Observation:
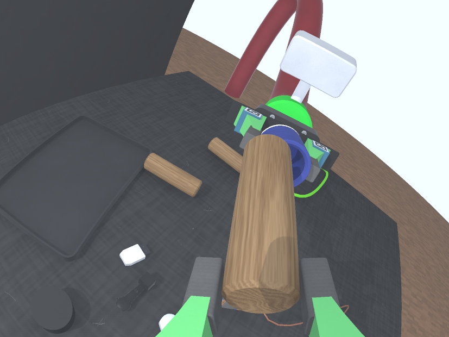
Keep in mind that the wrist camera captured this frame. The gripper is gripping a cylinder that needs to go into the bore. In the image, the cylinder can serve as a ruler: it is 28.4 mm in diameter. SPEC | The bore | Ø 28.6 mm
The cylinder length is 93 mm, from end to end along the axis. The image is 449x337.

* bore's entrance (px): (284, 165)
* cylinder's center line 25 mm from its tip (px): (266, 179)
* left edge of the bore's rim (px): (263, 170)
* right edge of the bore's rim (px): (305, 161)
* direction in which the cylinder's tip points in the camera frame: [0.05, -0.66, 0.75]
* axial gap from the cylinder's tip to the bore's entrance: 12.0 mm
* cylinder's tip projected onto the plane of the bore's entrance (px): (266, 145)

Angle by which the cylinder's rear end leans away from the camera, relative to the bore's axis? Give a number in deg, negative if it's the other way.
11

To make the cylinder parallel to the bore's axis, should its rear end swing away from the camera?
no

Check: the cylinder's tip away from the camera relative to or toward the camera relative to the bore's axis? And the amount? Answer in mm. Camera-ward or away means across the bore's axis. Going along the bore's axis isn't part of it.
16.8 mm toward

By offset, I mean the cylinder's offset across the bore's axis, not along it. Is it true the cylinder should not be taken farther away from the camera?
No

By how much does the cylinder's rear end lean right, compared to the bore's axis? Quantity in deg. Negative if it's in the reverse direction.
-7
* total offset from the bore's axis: 19.1 mm
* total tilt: 13°
